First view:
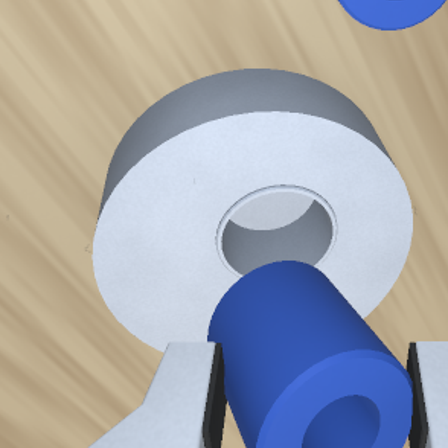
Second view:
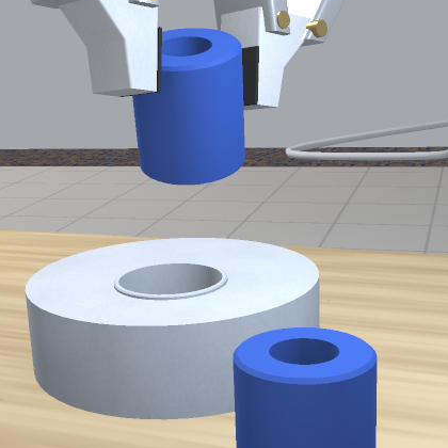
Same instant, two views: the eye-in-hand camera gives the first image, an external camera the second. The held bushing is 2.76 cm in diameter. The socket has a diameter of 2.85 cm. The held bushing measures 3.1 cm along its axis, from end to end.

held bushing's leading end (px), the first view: (275, 325)
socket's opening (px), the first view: (278, 238)
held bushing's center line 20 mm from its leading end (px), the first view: (315, 390)
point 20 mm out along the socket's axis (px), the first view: (290, 296)
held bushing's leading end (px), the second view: (192, 159)
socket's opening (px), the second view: (170, 278)
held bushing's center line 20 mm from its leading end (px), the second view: (187, 87)
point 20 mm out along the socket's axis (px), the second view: (166, 206)
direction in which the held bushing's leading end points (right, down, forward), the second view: [0.08, 0.83, 0.56]
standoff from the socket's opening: 32.4 mm
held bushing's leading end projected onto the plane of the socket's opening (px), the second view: (198, 277)
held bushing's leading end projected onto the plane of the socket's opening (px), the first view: (257, 222)
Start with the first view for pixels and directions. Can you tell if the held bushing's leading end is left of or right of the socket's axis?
left
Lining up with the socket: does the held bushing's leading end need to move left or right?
right
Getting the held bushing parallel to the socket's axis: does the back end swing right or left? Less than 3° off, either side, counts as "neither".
left
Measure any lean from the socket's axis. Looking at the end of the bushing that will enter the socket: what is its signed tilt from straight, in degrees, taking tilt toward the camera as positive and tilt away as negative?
-11°
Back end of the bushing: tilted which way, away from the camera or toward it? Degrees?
Toward the camera, 11°
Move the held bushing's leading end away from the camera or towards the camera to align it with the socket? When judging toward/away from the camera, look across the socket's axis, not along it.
away
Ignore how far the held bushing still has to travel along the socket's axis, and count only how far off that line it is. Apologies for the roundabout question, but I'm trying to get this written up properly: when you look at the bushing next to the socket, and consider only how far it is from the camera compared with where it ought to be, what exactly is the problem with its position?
It's too close to the camera
